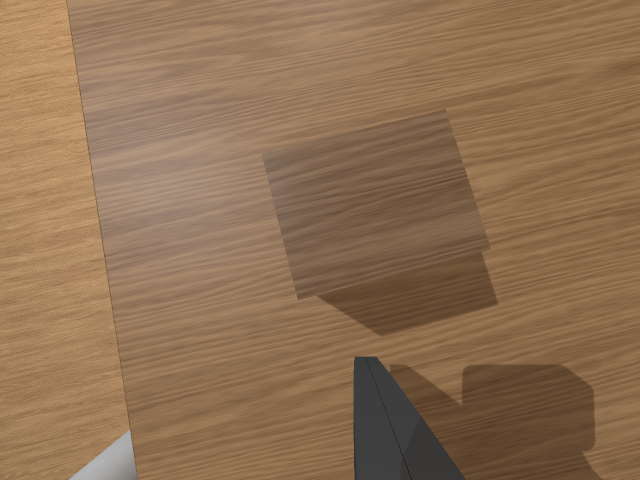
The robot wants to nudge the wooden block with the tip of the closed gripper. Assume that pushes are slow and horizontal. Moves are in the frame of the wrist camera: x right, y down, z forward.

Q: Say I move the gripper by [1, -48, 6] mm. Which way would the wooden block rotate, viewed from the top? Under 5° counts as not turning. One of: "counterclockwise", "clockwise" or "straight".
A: straight

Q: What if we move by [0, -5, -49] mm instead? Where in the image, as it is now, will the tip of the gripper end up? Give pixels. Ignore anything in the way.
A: [389, 408]

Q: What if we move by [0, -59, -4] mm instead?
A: [366, 232]
